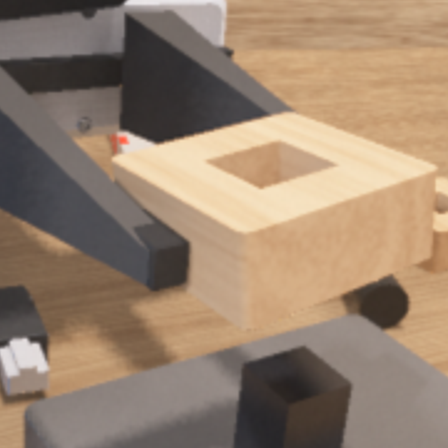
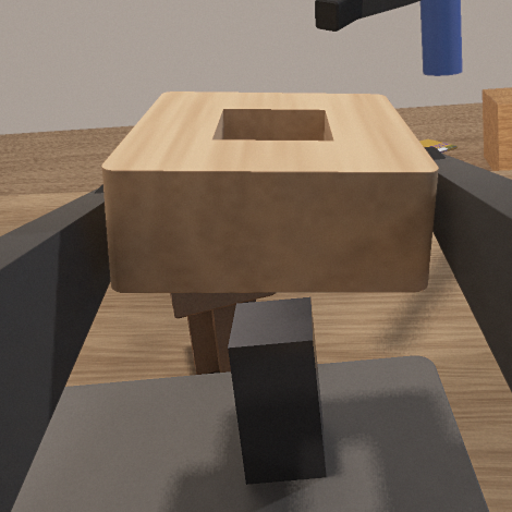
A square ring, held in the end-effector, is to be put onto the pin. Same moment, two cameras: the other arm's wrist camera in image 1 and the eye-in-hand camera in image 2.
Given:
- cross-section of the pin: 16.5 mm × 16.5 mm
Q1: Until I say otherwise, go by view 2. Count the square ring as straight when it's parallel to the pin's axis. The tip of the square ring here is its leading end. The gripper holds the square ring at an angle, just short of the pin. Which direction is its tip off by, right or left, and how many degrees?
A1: Left, 6.1 degrees

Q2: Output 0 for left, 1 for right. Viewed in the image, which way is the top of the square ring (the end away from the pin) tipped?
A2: 1

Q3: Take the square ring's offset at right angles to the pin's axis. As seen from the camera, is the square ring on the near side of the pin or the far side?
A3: near

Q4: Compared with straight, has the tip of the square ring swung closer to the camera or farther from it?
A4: farther

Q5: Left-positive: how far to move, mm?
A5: 2.3 mm

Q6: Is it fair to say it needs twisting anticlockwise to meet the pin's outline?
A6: No

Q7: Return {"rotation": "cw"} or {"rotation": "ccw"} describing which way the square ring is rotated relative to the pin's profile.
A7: {"rotation": "ccw"}

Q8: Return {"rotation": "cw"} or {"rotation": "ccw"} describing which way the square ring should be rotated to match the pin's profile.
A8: {"rotation": "cw"}
